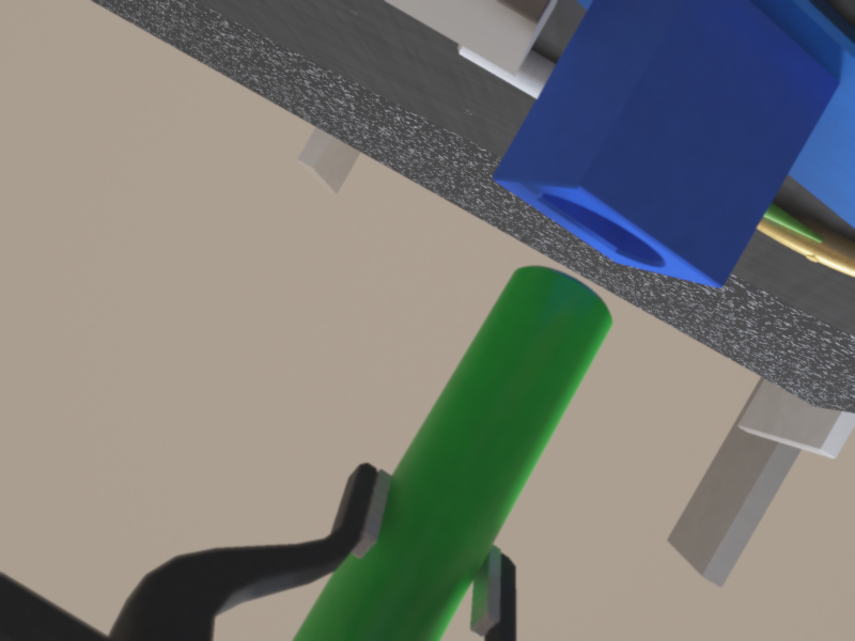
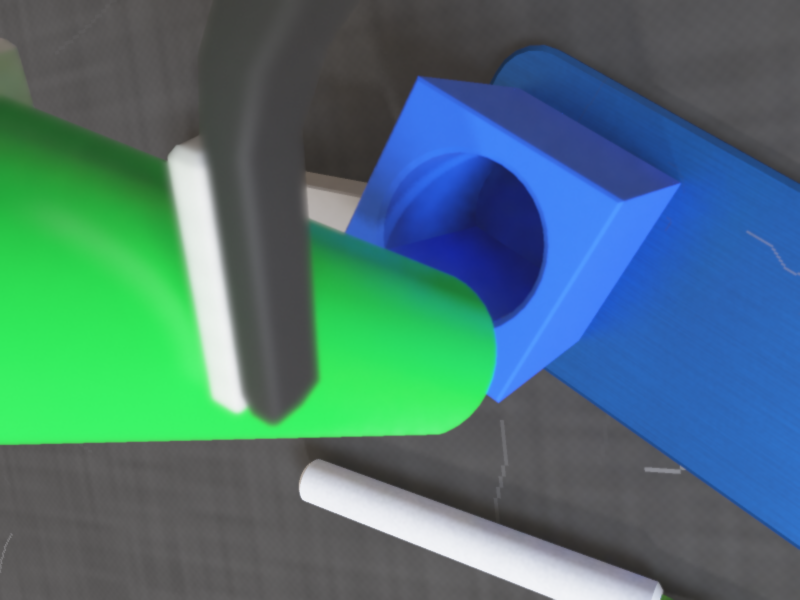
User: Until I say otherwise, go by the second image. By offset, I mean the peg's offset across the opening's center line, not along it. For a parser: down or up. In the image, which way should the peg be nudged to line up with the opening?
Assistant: up
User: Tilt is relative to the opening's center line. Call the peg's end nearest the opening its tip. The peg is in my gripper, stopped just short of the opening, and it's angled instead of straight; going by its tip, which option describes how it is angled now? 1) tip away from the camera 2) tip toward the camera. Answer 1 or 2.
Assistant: 1
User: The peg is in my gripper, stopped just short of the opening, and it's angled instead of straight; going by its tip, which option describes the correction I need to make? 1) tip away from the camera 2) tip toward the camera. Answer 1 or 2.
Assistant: 2
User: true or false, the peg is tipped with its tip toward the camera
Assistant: false
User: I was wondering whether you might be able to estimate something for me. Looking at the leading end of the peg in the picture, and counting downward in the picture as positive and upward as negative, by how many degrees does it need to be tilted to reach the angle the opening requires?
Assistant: -16°
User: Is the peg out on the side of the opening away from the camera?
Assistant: Yes
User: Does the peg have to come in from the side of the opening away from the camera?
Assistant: Yes
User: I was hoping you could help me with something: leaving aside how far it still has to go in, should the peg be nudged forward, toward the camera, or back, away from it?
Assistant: forward
